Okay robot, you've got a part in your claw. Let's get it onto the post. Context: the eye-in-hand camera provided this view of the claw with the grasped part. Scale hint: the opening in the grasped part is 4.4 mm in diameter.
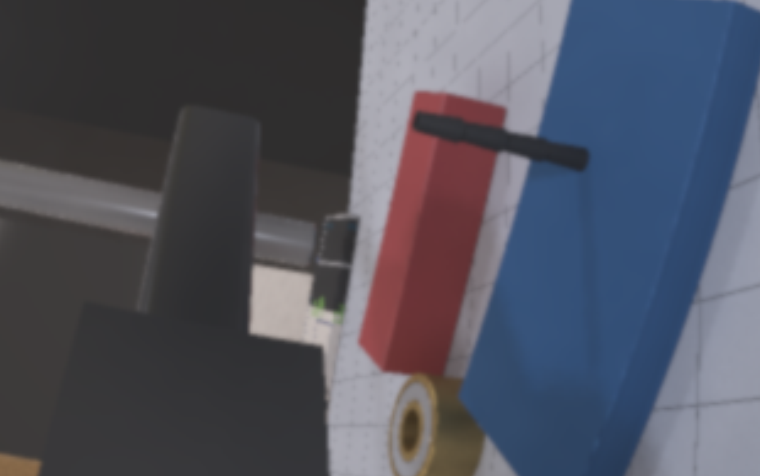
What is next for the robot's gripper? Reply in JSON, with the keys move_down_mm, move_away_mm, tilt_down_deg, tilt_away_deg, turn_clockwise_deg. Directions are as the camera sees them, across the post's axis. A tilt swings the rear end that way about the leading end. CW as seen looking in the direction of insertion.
{"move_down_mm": -21.7, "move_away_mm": -10.3, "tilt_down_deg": 0, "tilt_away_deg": -4, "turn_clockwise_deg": 0}
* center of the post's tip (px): [416, 120]
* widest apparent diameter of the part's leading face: 43 px
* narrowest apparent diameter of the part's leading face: 8 px
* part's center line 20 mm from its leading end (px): [185, 220]
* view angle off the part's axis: 80°
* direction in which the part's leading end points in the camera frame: [0.97, 0.20, 0.13]
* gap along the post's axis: 9.5 mm
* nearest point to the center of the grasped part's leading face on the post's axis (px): [355, 107]
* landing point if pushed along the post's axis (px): [367, 255]
